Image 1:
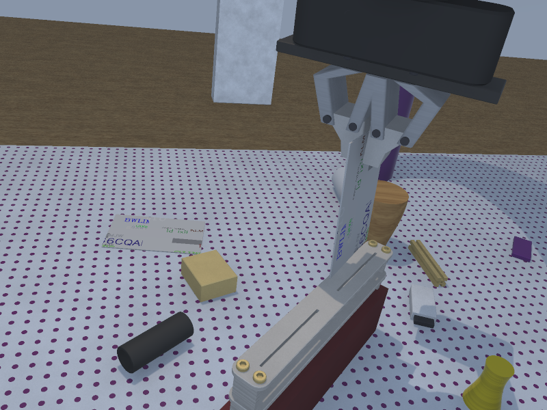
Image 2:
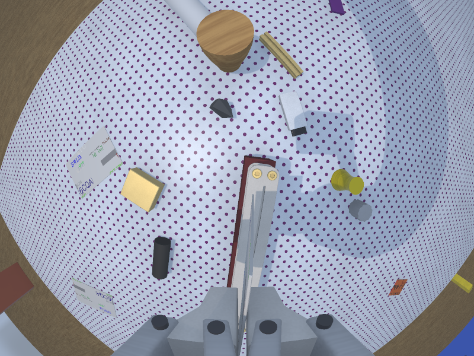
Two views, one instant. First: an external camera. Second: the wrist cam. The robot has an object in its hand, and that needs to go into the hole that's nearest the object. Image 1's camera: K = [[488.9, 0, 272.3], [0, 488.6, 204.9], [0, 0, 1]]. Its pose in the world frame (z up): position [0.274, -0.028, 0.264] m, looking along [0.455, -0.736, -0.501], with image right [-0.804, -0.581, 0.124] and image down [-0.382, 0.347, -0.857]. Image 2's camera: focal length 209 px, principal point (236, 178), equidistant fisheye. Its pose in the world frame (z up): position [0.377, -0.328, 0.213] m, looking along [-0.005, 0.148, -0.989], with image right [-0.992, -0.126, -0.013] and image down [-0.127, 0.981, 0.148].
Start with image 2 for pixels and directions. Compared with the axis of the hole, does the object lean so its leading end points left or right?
Right
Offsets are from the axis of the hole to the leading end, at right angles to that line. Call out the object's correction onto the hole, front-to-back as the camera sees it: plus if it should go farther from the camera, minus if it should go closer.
-2.1 mm
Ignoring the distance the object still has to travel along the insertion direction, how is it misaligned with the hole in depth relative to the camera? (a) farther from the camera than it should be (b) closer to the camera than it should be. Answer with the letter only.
a
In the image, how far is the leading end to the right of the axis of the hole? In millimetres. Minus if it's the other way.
-7.4
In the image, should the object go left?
No
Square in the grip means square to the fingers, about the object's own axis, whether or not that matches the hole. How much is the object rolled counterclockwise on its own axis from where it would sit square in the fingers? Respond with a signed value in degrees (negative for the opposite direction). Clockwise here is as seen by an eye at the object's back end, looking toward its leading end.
-5
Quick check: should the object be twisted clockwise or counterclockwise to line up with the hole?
clockwise
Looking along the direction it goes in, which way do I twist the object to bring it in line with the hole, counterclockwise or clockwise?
Twist it 3° clockwise.
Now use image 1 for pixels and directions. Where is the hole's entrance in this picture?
(358, 270)
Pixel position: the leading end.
(349, 258)
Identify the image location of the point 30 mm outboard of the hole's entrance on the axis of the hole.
(368, 232)
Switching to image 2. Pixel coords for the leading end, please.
(249, 233)
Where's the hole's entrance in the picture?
(258, 224)
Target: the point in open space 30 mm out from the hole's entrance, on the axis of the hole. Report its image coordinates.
(262, 242)
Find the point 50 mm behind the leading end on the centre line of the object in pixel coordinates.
(246, 277)
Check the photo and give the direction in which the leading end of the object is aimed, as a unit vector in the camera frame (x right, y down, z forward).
[0.08, -0.15, 0.99]
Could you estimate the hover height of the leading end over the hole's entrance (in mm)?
8.8 mm
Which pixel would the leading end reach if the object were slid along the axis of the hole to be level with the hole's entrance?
(248, 228)
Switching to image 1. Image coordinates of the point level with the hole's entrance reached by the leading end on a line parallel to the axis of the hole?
(346, 269)
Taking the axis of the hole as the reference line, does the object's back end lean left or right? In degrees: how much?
Left, 4°
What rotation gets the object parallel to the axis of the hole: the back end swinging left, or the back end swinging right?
Right
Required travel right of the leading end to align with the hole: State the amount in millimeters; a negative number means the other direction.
7.4
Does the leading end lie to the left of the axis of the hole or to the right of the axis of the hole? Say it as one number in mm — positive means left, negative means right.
7.4
